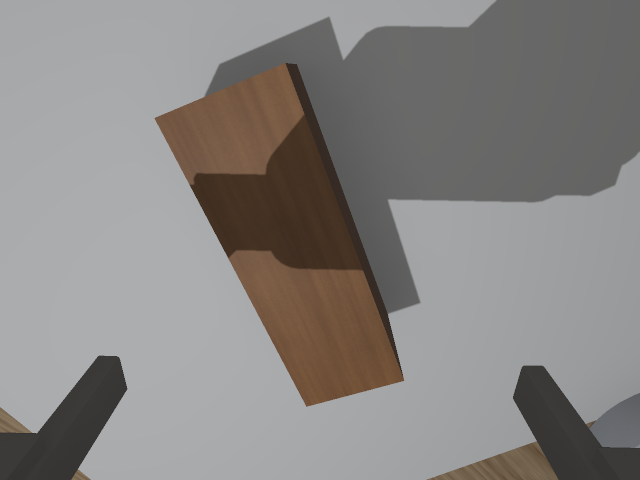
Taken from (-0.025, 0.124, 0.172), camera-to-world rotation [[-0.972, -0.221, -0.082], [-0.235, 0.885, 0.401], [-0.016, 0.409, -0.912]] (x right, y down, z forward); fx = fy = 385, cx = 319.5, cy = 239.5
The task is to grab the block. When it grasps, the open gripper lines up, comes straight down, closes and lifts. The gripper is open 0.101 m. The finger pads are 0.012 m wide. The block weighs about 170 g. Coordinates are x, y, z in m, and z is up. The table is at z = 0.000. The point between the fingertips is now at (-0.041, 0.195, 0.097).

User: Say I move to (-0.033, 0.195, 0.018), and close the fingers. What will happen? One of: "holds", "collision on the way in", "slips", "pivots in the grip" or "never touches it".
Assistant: holds

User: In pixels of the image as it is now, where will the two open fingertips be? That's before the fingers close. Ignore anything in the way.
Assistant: (190, 240) and (418, 244)

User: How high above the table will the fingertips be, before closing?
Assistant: 0.018 m
